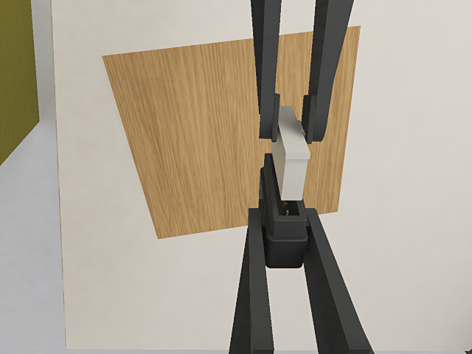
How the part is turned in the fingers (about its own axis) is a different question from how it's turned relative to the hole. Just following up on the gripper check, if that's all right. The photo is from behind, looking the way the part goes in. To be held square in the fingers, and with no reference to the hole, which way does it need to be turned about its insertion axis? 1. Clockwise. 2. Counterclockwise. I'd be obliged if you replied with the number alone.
1
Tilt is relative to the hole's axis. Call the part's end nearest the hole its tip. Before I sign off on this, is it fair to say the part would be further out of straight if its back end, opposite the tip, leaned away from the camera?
Yes
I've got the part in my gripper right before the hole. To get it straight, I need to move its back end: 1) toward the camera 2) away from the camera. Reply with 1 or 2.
1
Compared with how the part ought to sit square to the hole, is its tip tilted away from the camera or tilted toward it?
Toward it
